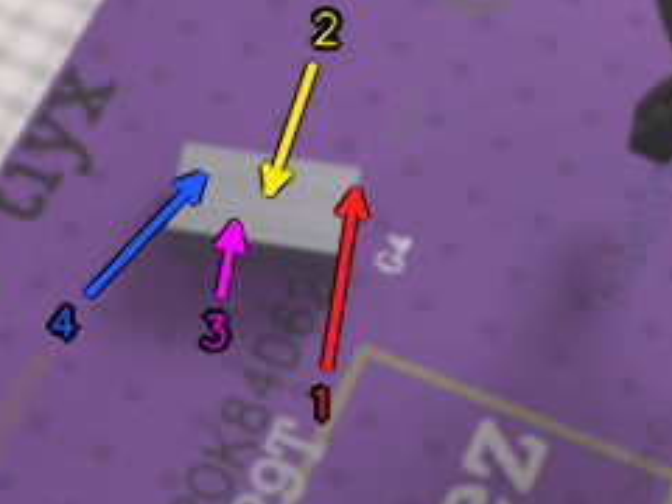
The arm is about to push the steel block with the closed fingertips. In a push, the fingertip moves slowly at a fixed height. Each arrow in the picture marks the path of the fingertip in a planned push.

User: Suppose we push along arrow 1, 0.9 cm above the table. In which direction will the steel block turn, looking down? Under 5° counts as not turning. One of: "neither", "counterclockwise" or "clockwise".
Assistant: counterclockwise

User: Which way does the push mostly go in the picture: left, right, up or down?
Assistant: up

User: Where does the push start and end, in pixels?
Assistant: From [327, 367] to [355, 192]
